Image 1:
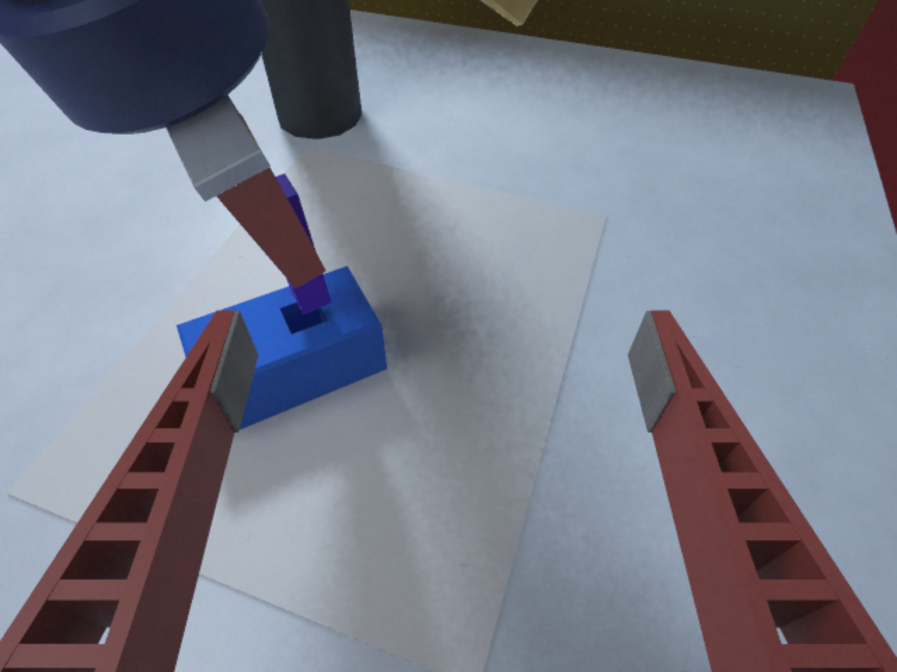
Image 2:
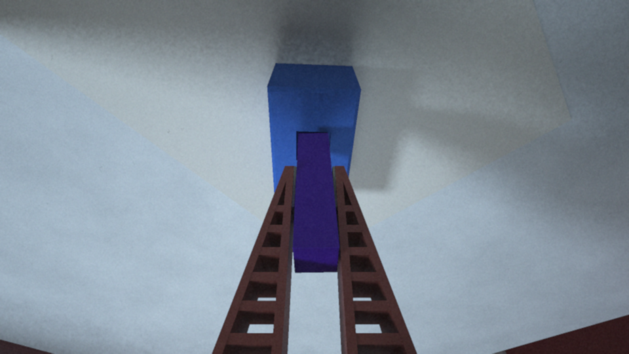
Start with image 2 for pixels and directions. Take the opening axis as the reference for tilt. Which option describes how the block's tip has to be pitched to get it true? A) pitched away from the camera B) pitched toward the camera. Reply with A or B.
A
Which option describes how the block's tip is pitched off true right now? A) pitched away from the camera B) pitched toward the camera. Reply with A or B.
B
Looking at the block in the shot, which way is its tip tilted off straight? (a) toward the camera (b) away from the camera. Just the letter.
a
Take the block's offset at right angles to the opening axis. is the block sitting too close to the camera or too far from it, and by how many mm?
too close to the camera, 6 mm
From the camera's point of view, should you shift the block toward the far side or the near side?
The far side
